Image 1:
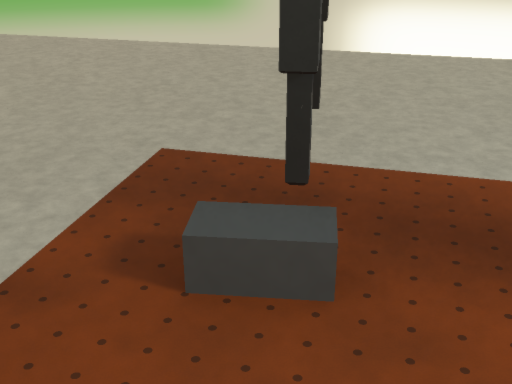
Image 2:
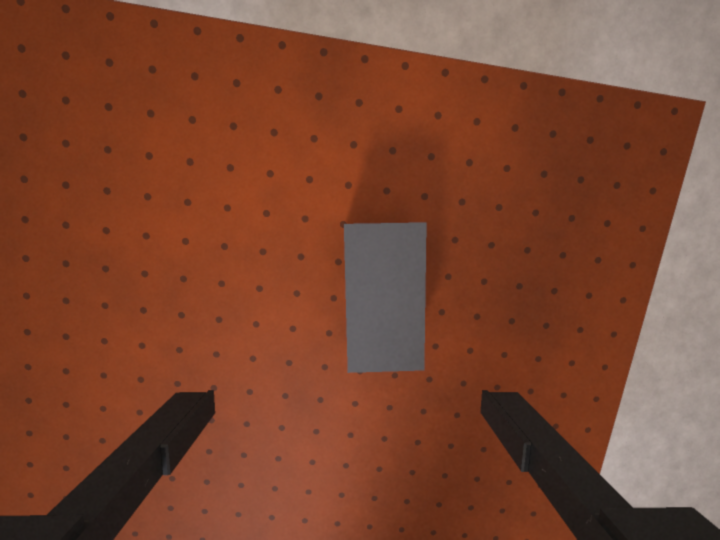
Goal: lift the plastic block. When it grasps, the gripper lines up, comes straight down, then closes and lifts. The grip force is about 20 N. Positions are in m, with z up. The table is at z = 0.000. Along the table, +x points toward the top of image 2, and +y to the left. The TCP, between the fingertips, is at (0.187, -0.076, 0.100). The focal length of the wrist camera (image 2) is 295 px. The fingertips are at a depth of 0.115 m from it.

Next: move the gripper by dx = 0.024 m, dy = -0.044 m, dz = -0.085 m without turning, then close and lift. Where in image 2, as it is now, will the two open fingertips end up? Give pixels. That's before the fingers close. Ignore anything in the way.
(339, 291) and (492, 292)

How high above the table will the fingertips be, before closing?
0.015 m

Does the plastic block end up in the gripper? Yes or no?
Yes

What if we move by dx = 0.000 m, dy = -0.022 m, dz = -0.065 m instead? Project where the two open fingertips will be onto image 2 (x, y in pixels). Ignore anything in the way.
(301, 337) and (470, 338)

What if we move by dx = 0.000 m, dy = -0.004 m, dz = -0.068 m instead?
(272, 336) and (439, 336)

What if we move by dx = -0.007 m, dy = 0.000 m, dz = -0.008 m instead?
(225, 406) and (471, 405)

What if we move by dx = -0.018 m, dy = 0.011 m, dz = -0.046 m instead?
(235, 382) and (422, 382)

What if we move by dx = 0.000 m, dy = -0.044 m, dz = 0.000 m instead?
(329, 399) and (589, 399)

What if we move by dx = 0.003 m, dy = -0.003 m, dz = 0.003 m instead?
(219, 396) and (492, 396)

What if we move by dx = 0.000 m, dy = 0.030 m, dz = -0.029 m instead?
(178, 367) and (394, 367)

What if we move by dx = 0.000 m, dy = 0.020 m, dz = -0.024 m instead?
(196, 371) and (417, 371)
